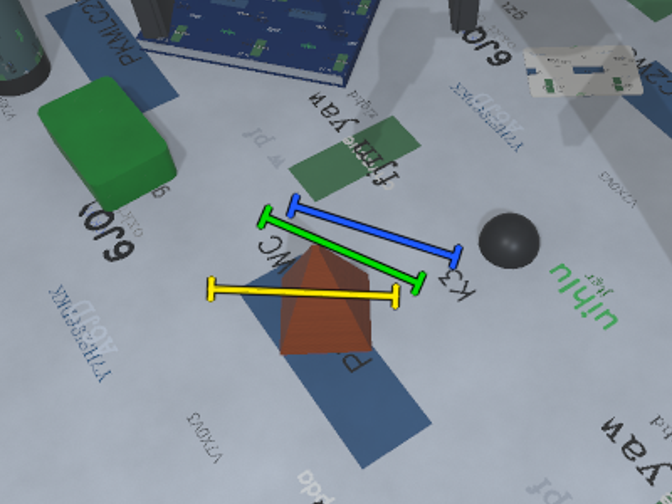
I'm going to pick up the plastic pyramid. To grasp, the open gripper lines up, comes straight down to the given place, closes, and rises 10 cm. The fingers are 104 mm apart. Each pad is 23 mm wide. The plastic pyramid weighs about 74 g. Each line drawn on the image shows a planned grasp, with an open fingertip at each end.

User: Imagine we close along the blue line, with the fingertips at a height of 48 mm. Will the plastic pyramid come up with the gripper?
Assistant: No
